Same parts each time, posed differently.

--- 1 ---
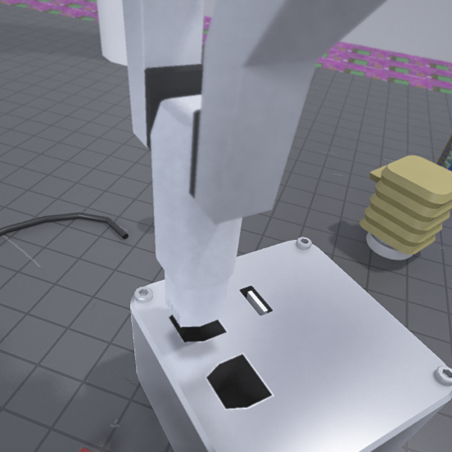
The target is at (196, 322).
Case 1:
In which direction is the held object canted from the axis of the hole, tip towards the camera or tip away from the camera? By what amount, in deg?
towards, 0.6°

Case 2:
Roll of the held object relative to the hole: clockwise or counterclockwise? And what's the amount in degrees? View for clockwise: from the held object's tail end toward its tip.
0.0°
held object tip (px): (192, 308)
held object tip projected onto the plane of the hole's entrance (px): (191, 324)

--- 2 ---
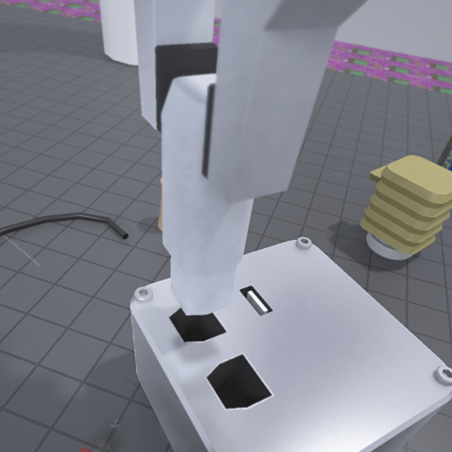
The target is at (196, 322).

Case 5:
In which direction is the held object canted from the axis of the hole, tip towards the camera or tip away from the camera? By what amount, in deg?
0.0°

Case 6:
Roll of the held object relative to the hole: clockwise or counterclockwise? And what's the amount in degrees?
0.0°
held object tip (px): (198, 296)
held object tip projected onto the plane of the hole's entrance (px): (196, 322)

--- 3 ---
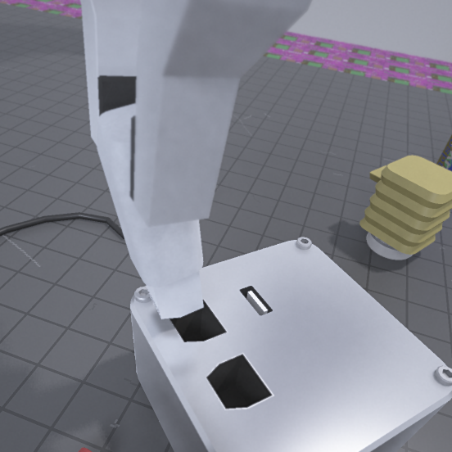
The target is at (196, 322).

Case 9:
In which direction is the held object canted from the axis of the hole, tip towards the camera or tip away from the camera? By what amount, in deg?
away, 4.3°

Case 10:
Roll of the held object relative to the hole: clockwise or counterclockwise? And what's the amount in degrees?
clockwise, 2.6°
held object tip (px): (174, 299)
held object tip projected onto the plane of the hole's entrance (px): (174, 310)

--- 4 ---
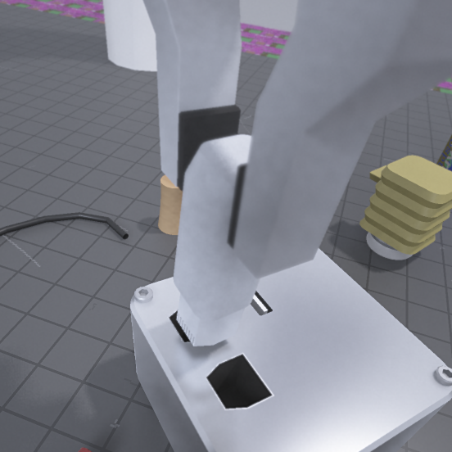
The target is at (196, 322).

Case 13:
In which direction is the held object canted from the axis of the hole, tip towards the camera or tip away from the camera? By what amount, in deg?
away, 6.4°

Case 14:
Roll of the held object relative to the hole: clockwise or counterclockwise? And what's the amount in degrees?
counterclockwise, 3.1°
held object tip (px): (203, 324)
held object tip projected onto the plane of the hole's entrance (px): (202, 333)

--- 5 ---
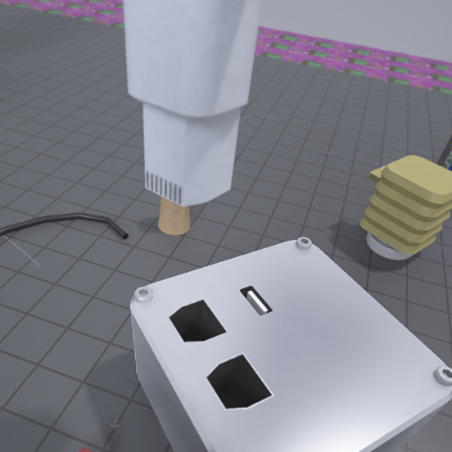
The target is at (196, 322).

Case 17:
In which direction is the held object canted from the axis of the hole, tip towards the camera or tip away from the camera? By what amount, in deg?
towards, 3.6°

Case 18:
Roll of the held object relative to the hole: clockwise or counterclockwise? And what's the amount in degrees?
counterclockwise, 21.8°
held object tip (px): (184, 187)
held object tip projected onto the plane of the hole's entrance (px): (179, 334)

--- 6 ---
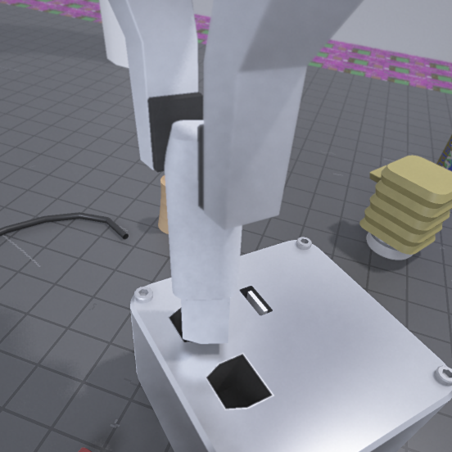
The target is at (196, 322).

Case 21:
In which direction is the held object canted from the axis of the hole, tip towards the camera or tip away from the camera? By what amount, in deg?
towards, 7.2°

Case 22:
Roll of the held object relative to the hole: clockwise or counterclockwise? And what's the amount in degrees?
clockwise, 26.9°
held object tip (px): (204, 326)
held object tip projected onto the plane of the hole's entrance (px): (203, 333)

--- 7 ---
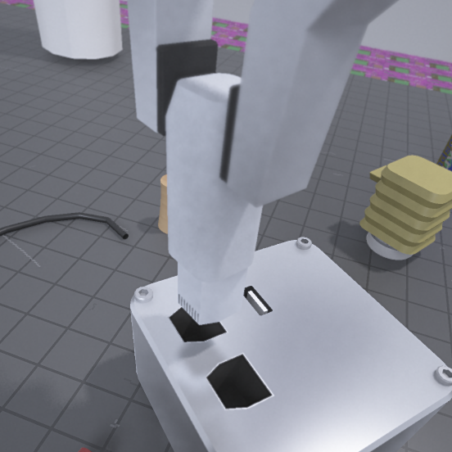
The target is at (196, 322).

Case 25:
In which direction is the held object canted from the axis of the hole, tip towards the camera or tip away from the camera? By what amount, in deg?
towards, 1.9°

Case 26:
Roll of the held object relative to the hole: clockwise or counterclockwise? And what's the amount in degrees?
counterclockwise, 8.5°
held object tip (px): (206, 304)
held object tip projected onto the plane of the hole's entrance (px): (203, 332)

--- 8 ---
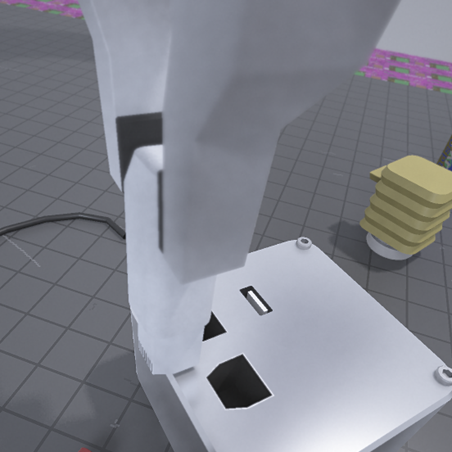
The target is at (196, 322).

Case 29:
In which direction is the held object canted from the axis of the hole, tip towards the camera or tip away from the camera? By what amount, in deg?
towards, 4.1°

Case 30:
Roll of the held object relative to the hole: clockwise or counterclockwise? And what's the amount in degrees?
counterclockwise, 0.1°
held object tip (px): (166, 353)
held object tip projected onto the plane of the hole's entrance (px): (166, 357)
